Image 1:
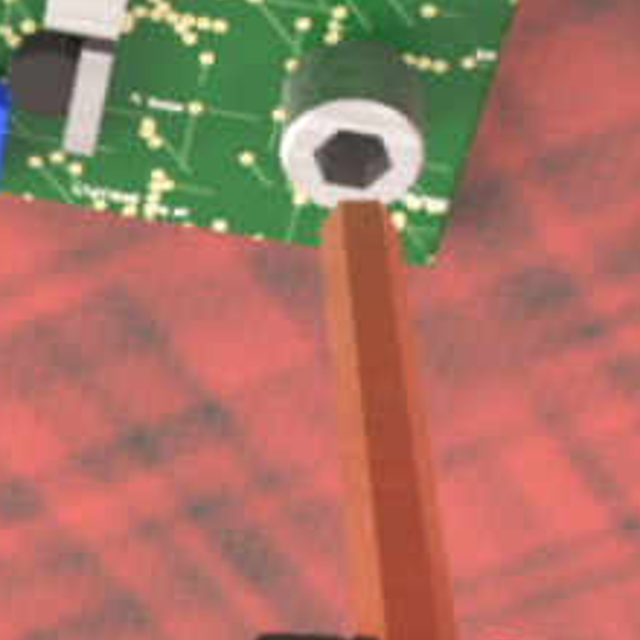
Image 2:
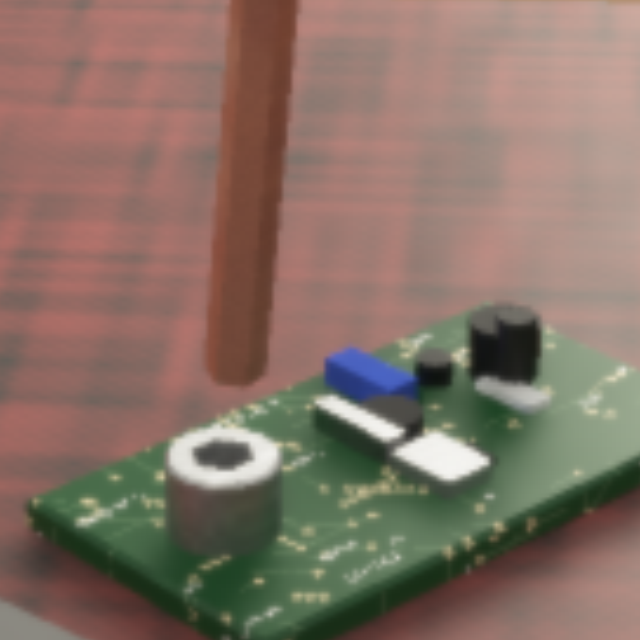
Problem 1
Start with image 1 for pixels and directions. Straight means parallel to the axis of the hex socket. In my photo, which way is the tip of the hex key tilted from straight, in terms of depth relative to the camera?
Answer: Away from the camera

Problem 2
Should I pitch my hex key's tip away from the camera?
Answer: No.

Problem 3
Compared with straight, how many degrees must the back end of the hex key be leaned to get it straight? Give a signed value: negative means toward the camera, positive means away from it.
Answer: +7.7°

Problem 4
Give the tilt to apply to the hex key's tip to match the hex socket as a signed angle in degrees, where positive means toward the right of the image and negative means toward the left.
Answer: +3.9°

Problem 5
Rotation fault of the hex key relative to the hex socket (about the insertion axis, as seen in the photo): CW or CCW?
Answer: CCW

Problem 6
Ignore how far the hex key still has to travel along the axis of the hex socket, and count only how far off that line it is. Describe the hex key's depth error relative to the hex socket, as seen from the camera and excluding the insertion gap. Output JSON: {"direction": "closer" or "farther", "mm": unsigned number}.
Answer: {"direction": "closer", "mm": 1.7}

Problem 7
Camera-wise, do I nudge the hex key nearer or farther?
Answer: farther
